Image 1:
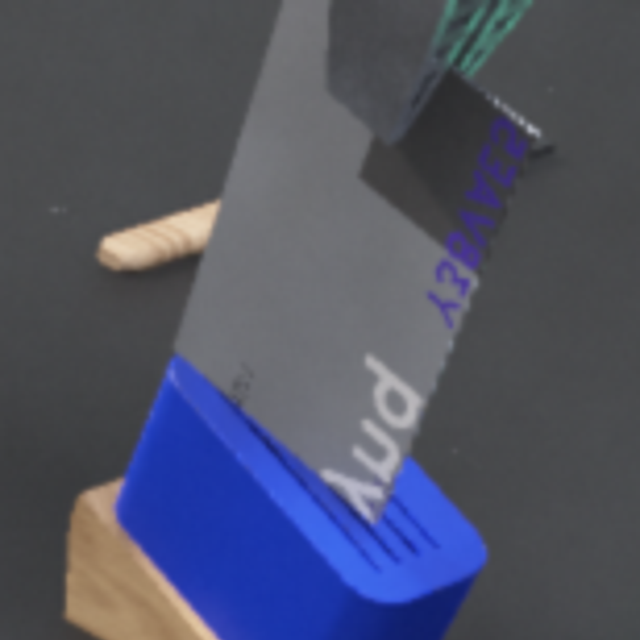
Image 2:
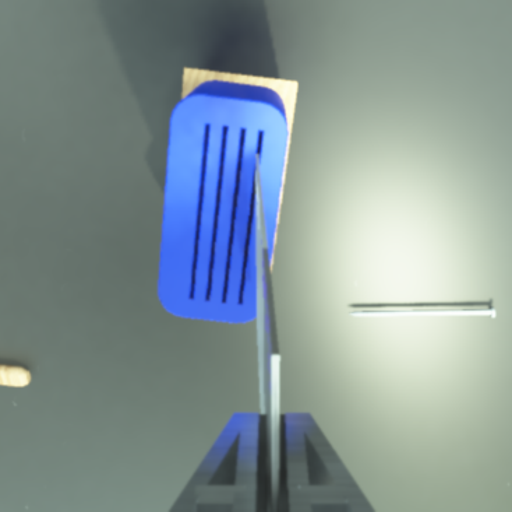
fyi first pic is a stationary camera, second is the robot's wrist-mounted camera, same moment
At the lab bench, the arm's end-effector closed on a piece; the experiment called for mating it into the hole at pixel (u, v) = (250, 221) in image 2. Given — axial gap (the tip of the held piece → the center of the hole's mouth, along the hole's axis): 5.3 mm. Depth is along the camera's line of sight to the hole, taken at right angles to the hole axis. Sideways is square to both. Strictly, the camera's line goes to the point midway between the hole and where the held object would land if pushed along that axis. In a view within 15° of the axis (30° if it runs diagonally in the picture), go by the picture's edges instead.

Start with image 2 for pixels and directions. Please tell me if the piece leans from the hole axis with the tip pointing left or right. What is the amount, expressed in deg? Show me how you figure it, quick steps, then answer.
Tip at (257, 244)
50 mm back along its center line: (264, 355)
If it were straight, that would be at (251, 347)
The difference has a component of 14.1 px right
At about 5.07 px/mm, that's 14.1 / 5.07 = 2.8 mm
Its back end leans asin(2.8 / 50) = 3° that way, so its tip points left
So: Left, 3°

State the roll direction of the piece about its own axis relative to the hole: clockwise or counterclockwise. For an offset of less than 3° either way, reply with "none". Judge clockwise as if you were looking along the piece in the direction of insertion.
Counterclockwise

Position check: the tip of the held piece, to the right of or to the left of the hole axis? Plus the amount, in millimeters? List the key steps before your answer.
Tip at (257, 244), hole at (250, 221)
Gap along the axis ≈ 5.3 mm
Pushed straight in, it lands at (258, 237)
Its miss has a component of 9.3 px right
Scale that way ≈ 3.4 px/mm
Offset = 9.3 / 3.4 = 2.7 mm
So: Right, 2.7 mm

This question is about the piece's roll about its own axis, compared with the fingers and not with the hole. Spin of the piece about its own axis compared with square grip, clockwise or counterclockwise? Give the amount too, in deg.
0°

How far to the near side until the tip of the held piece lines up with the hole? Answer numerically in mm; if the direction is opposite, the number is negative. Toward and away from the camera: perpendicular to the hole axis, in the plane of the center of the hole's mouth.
4.7

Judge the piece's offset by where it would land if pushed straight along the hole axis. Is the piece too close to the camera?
No.

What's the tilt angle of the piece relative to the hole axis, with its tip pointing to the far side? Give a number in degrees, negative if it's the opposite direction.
-2

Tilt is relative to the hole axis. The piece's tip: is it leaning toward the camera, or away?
toward
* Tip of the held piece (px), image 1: (274, 436)
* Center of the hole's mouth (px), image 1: (291, 470)
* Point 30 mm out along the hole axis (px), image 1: (348, 345)
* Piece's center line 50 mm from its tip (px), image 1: (353, 217)
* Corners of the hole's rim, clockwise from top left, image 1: (206, 377), (211, 375), (378, 565), (373, 567)
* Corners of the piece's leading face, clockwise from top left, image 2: (255, 158), (258, 158), (259, 322), (256, 322)
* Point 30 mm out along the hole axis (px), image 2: (245, 267)
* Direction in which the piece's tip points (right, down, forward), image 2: [-0.05, -0.32, 0.95]
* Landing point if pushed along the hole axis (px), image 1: (265, 457)
